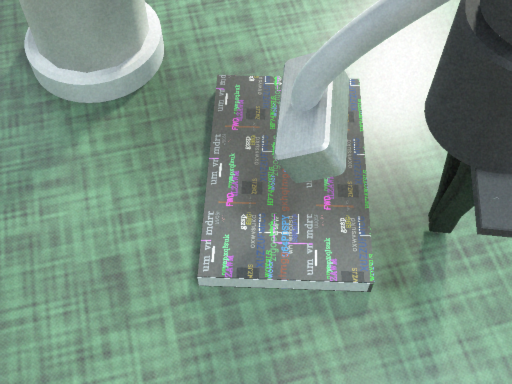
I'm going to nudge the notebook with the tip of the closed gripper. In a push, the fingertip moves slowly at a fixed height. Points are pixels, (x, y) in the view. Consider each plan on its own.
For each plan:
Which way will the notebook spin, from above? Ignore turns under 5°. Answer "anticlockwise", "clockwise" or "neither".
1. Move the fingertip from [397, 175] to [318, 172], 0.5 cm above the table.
neither
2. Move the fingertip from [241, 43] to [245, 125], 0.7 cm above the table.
anticlockwise
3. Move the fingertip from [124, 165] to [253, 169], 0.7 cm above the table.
neither
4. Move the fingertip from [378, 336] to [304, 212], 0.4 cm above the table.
neither
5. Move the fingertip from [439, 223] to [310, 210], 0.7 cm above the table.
clockwise
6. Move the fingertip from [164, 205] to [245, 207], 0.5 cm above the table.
anticlockwise
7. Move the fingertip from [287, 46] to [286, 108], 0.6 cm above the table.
neither
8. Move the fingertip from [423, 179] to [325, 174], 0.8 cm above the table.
neither
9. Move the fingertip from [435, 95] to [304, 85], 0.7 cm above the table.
anticlockwise
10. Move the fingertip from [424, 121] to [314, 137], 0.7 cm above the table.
anticlockwise
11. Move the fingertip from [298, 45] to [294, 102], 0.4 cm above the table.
neither
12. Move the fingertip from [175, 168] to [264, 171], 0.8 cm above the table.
neither
